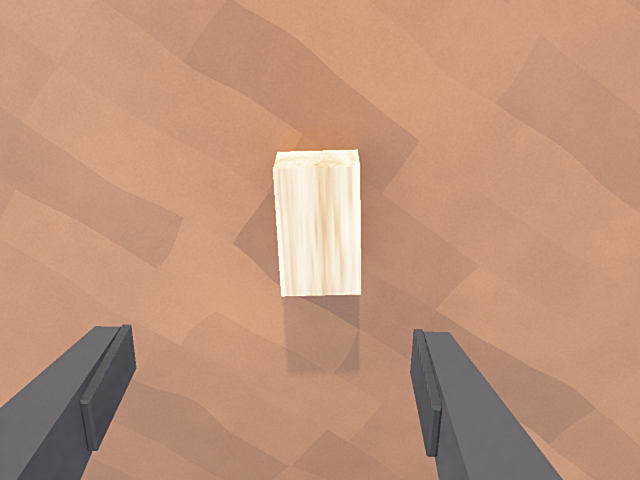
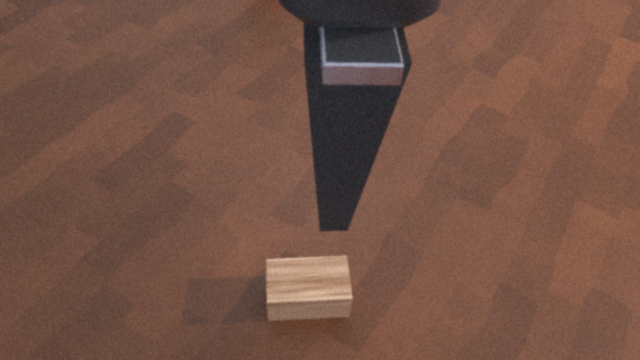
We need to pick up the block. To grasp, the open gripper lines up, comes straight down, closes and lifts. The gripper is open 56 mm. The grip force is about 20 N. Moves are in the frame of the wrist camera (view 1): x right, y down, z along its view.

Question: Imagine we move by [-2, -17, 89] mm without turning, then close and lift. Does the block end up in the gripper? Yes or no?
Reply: Yes

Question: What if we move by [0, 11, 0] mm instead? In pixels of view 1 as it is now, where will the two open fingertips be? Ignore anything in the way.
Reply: [134, 399] and [411, 404]

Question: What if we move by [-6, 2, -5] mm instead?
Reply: [96, 362] and [384, 367]

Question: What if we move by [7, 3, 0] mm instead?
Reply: [167, 360] and [444, 365]

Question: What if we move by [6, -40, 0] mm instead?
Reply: [163, 150] and [440, 154]

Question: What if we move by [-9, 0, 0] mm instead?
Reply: [90, 345] and [367, 350]

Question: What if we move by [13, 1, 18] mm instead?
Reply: [214, 337] and [457, 341]
